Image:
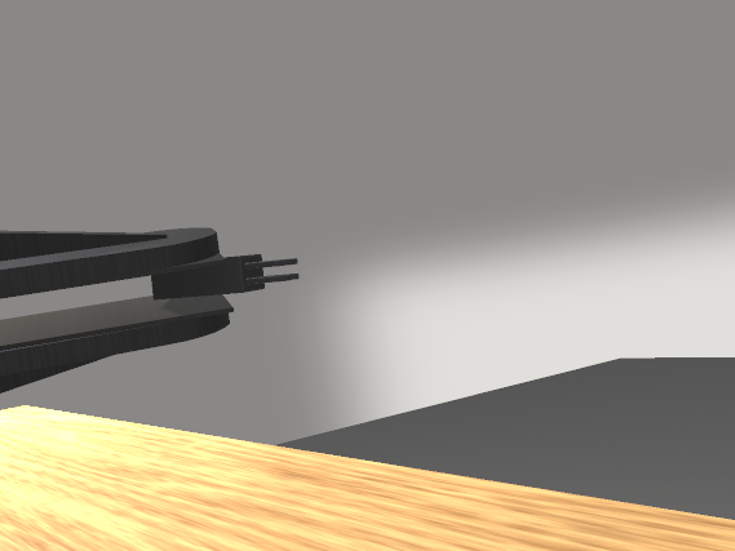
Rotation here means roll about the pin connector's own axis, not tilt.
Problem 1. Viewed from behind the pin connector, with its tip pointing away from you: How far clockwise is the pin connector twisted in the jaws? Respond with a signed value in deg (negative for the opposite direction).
-8
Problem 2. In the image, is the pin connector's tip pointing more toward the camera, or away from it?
Toward
